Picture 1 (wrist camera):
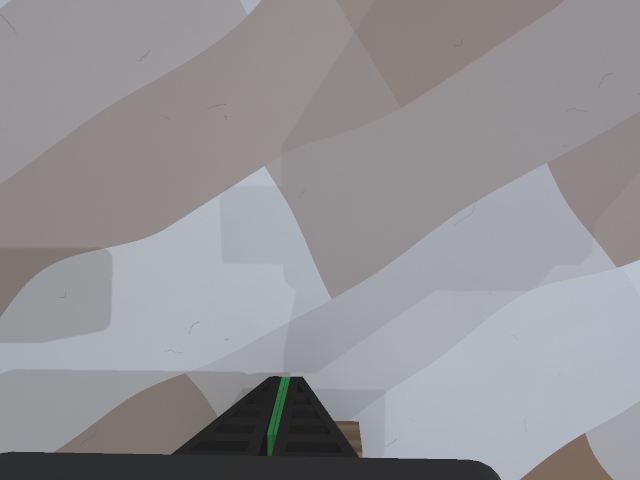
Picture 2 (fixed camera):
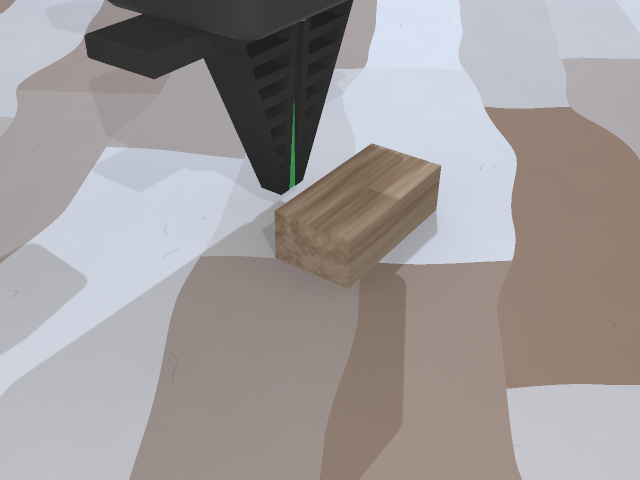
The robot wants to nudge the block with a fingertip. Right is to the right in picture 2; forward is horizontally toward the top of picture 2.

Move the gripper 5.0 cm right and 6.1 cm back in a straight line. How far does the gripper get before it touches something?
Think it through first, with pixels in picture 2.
Path of the gripper's tip: (282, 184) to (470, 308)
Height above the table: 0.7 cm to 0.7 cm
After 1.3 cm, a finger hits the block at (329, 173).
Answer: About 1.3 cm
